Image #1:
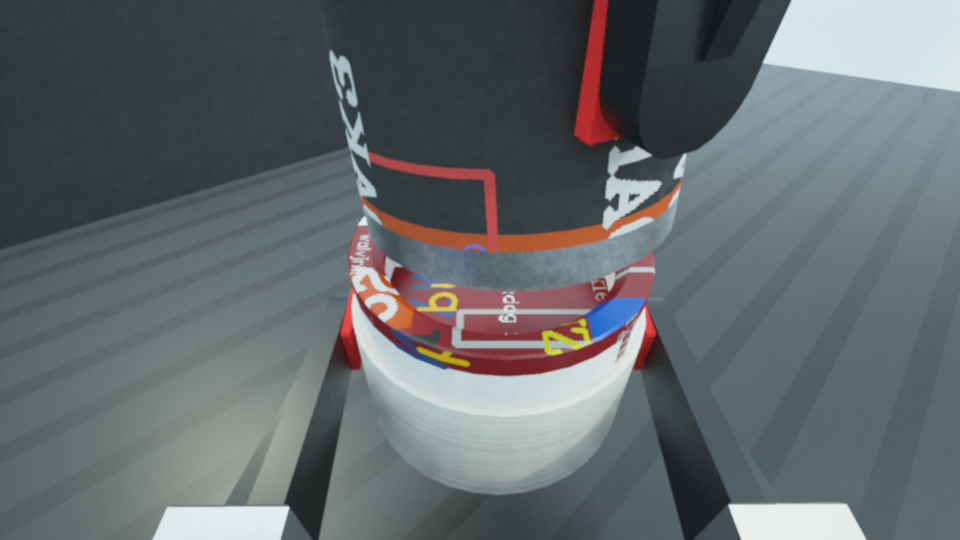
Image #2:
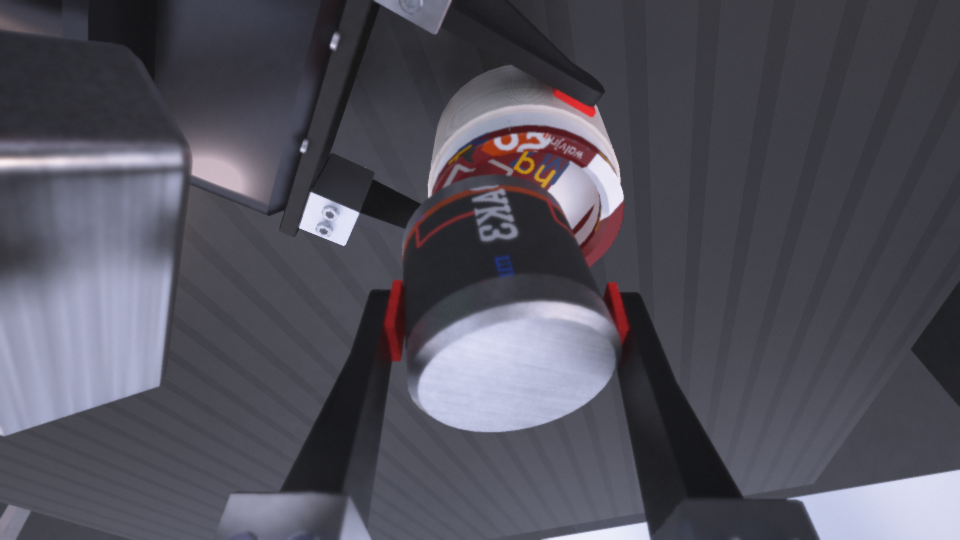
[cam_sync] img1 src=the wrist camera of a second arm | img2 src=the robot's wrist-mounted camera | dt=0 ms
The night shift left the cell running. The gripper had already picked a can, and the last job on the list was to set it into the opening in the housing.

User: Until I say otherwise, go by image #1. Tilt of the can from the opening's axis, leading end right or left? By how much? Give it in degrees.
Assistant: right, 5°
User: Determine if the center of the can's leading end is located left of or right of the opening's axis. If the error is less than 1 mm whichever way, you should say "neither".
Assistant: right
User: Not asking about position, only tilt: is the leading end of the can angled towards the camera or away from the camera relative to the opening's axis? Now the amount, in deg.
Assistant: towards, 7°
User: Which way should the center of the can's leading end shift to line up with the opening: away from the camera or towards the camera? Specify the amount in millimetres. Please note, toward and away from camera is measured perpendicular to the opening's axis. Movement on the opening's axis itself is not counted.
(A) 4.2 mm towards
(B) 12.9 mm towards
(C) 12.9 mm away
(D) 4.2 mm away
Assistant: C
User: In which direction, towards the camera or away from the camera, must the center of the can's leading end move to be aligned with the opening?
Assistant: away
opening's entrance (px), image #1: (500,239)
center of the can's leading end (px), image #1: (516,214)
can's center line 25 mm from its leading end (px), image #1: (512,33)
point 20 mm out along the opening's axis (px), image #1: (505,143)
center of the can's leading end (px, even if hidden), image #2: (485,241)
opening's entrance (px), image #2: (525,222)
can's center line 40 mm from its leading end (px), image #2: (513,362)
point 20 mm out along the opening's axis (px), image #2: (529,268)
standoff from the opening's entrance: 14.7 mm
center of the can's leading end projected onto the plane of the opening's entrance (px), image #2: (485,209)
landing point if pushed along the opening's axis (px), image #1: (511,284)
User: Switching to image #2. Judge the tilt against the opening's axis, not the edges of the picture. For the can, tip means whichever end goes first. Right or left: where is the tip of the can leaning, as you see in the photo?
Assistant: left
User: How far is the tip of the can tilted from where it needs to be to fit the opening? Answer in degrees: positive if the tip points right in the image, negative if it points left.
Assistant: -9°
